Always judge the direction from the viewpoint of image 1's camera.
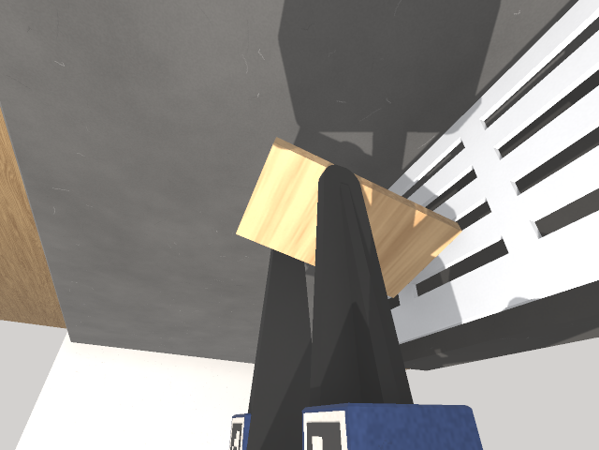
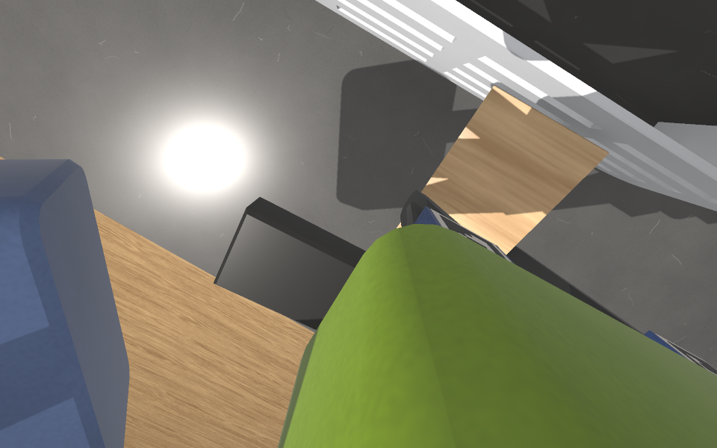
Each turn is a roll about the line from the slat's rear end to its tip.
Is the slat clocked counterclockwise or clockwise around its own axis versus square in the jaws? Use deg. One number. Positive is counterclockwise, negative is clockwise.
+16
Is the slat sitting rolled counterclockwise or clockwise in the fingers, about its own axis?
counterclockwise
